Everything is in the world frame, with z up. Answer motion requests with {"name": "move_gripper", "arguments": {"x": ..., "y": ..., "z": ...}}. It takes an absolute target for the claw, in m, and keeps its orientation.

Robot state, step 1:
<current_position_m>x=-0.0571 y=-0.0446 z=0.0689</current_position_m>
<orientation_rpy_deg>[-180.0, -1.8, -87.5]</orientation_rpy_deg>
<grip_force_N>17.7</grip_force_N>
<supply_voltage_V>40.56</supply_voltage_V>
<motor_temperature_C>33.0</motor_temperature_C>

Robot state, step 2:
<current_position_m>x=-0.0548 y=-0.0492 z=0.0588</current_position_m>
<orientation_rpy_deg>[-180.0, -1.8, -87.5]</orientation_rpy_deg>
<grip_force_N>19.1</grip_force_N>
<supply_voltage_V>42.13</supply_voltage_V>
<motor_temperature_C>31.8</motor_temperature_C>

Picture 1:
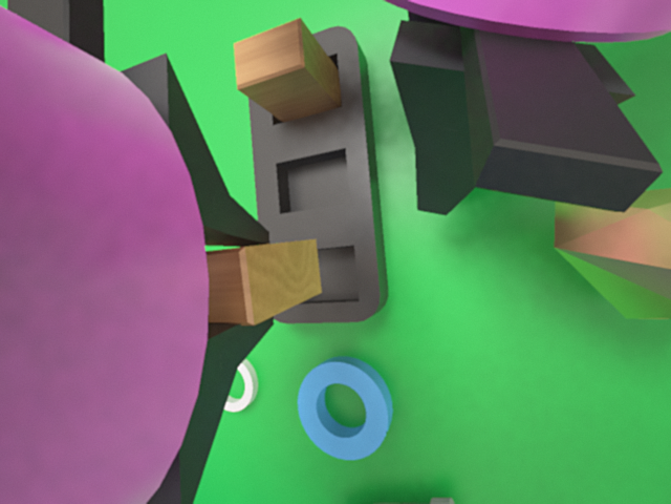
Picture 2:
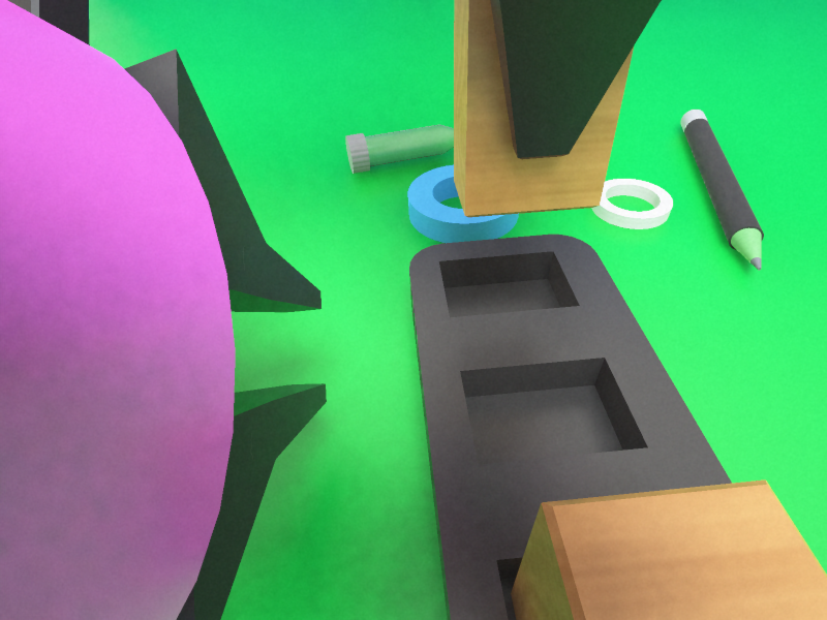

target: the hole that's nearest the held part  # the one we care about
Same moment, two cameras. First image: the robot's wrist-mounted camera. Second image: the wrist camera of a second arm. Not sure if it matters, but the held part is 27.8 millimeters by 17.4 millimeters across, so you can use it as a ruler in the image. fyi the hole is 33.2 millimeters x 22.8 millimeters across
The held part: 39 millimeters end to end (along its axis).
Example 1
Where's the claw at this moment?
x=-0.0548 y=-0.0492 z=0.0588
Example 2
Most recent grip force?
19.1 N
